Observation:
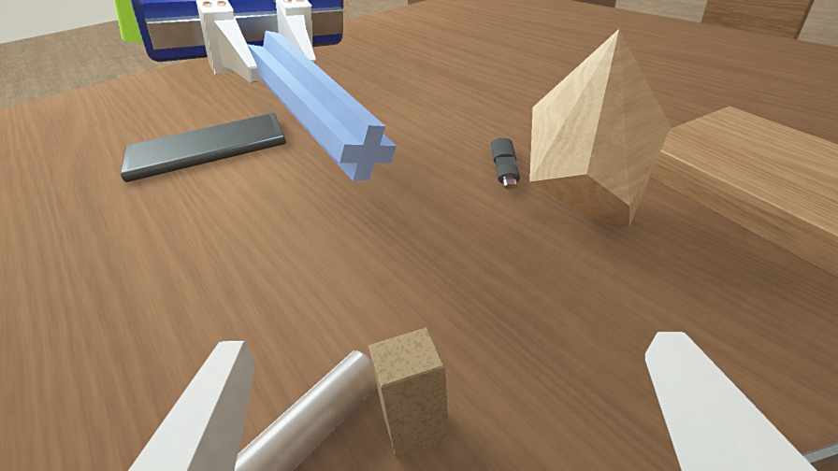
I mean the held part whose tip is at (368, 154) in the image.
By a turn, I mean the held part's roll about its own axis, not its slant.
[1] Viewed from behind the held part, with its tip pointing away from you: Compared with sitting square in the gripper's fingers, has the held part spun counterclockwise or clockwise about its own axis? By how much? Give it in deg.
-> Counterclockwise, 16 degrees

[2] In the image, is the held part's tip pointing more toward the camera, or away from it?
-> Toward
